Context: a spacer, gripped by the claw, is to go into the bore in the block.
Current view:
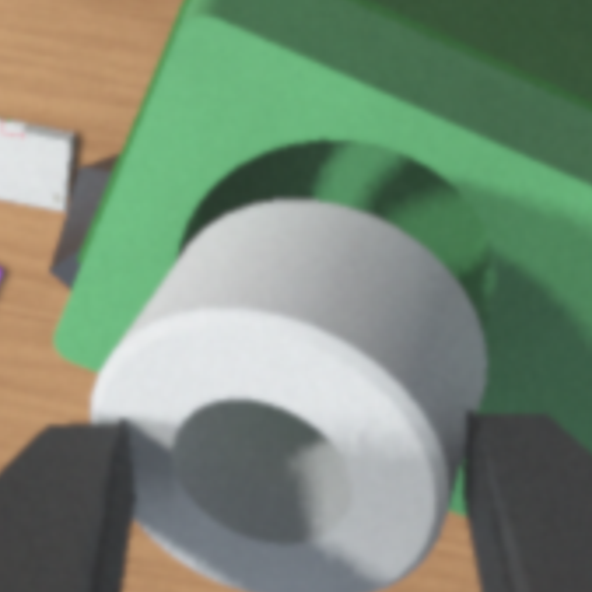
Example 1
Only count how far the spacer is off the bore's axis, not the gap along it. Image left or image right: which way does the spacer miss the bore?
Image left

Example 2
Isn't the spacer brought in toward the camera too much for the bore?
No

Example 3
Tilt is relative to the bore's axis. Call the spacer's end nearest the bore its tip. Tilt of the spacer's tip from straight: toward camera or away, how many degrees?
Toward, 2.2°

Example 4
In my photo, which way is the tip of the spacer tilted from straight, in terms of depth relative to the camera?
Toward the camera

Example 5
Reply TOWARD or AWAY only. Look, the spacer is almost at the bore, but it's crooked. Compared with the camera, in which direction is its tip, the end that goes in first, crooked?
TOWARD

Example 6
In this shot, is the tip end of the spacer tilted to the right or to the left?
It's tilted to the right.

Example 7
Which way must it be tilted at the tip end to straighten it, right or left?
left
